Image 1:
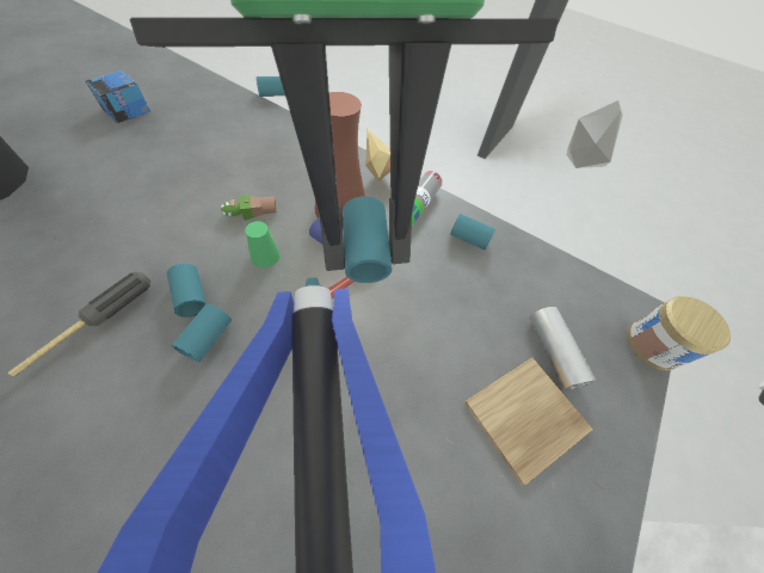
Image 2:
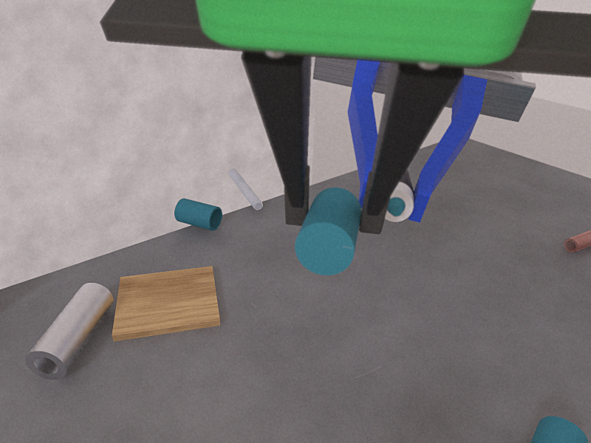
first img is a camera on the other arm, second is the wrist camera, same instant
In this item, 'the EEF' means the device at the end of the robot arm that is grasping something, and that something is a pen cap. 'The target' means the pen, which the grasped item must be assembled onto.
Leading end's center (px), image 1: (368, 272)
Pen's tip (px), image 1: (312, 279)
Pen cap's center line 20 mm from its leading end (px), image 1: (365, 234)
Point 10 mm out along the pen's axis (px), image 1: (311, 258)
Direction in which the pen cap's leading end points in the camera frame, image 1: [0.08, 0.89, -0.45]
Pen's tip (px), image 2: (396, 211)
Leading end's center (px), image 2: (336, 210)
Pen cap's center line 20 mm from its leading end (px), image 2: (329, 232)
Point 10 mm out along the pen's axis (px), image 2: (397, 220)
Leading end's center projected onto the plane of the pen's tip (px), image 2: (336, 208)
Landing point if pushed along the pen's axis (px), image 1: (369, 277)
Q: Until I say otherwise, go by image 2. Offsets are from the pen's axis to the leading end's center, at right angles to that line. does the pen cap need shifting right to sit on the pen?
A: yes
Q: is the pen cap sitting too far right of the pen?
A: no
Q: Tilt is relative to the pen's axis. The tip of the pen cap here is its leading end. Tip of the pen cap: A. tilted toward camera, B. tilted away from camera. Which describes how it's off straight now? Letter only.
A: A
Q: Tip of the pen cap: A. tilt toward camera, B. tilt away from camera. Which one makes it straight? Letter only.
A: B
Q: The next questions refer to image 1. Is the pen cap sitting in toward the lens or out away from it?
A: out
